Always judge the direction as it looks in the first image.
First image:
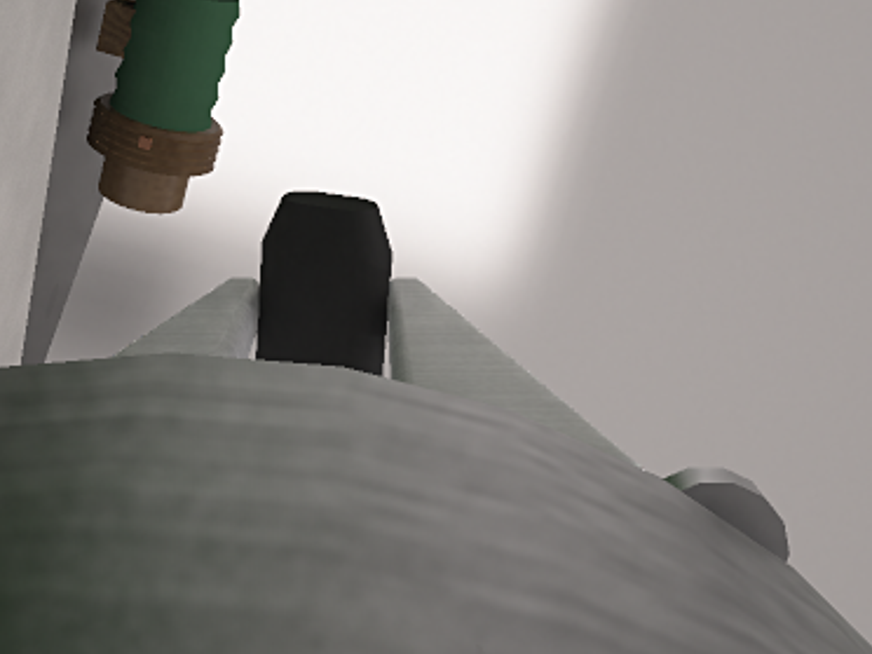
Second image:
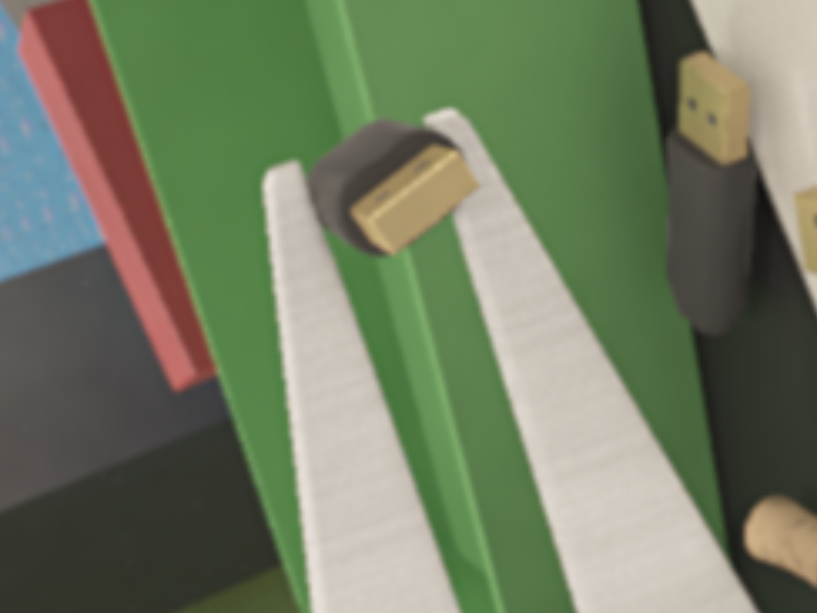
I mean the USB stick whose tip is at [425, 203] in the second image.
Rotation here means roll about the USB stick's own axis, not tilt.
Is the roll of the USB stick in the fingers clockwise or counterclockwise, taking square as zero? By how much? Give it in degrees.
clockwise, 17.5°

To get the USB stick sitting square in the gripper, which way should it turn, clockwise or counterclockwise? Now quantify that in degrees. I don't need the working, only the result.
counterclockwise, 17.5°

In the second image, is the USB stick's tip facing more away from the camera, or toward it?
toward
